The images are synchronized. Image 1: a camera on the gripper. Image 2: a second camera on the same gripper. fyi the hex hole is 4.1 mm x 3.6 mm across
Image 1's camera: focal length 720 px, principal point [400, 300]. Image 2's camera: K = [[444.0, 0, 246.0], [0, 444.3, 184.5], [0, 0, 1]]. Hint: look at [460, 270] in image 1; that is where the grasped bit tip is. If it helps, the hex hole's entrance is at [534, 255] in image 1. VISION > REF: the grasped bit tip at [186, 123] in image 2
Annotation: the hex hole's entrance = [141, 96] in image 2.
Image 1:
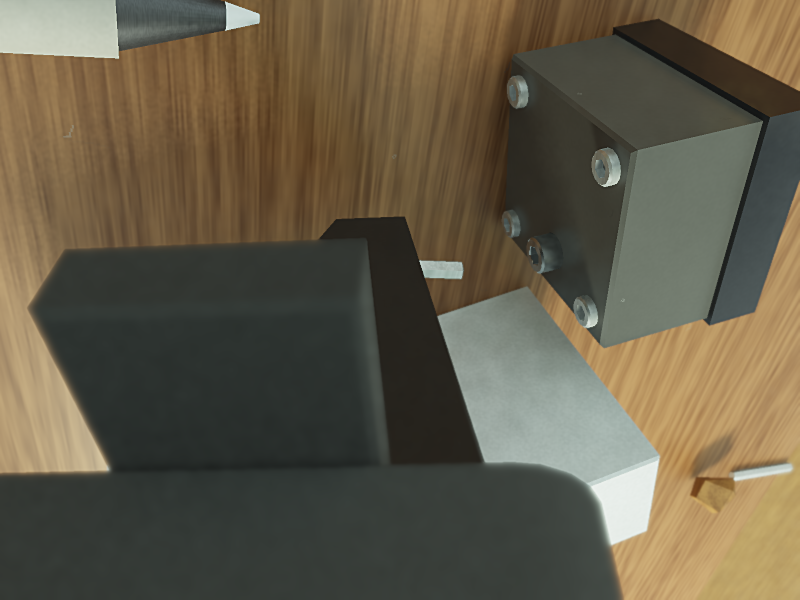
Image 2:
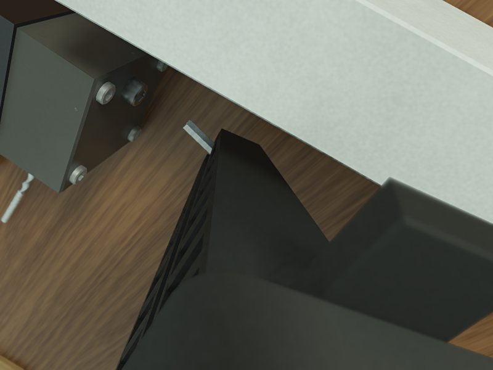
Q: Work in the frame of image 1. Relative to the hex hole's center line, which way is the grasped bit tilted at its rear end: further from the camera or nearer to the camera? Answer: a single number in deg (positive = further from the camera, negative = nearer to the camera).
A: -6
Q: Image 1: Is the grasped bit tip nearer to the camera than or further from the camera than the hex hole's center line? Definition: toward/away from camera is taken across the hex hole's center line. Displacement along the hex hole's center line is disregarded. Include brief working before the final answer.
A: Image 1: tip at [460, 270], hex hole at [534, 255]
Image 2: tip at [186, 123], hex hole at [141, 96]
Let g be the gap along the axis, d the offset away from image 1's camera, and s the offset downward in image 1
s ≈ -0.9 mm
In image 1 it looks 14.6 mm out along the axis: 0.92 g + 0.4 d = 14.6
In image 2 it looks -0.8 mm across the axis (down is positive): -0.96 d - 0.29 s = -0.8
Solving: g = 15.4 mm, d = 1.1 mm
Answer: Further
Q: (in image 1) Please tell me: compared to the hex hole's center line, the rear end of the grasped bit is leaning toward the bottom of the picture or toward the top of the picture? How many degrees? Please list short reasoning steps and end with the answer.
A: Tip at [460, 270]
10 mm back along its center line: [413, 268]
If it were straight, that would be at [413, 282]
The difference has a component of 13.4 px toward the top of the picture
At about 5.11 px/mm, that's 13.4 / 5.11 = 2.6 mm
Its rear end leans asin(2.6 / 10) = 15° that way, so its tip points toward the bottom of the picture
Answer: Up, 15°
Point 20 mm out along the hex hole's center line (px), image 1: [441, 279]
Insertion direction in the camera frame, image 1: [0.95, -0.25, 0.21]
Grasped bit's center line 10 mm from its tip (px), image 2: [210, 146]
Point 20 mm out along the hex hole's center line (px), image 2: [196, 133]
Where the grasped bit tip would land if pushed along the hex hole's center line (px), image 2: [143, 94]
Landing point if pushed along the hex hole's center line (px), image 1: [530, 252]
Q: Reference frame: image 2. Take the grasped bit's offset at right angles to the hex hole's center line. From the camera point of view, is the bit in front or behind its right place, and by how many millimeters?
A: Behind, 1.2 mm
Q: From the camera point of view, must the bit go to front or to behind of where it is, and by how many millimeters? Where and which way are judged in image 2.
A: To front, 1.2 mm
